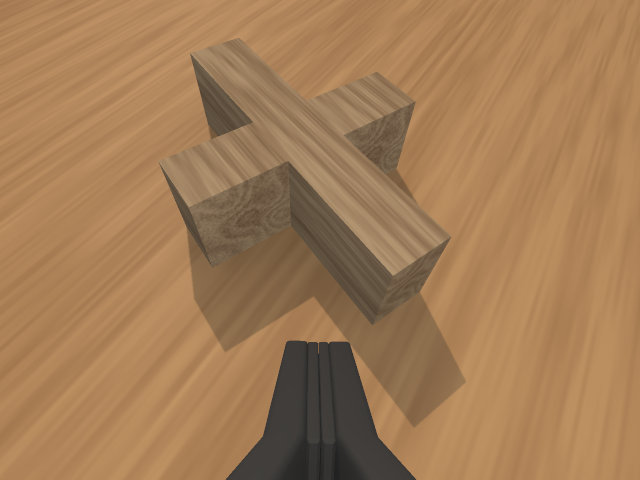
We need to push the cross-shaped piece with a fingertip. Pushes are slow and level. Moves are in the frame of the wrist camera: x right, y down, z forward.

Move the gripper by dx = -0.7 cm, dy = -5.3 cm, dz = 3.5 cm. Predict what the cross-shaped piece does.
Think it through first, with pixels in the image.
The push goes from (316, 382) to (296, 190).
In the image, it goes mostly up.
The center of mass is at (298, 165). Projected to the push's height, it's at (298, 178).
The push's line passes through the center of mass.
Pushing up, through the center of mass, slides it with almost no turn.
Answer: It slides along with almost no turn.

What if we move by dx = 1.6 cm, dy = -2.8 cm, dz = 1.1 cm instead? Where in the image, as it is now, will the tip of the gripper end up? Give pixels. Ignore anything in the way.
(373, 267)

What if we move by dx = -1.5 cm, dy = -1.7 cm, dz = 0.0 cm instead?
(256, 315)
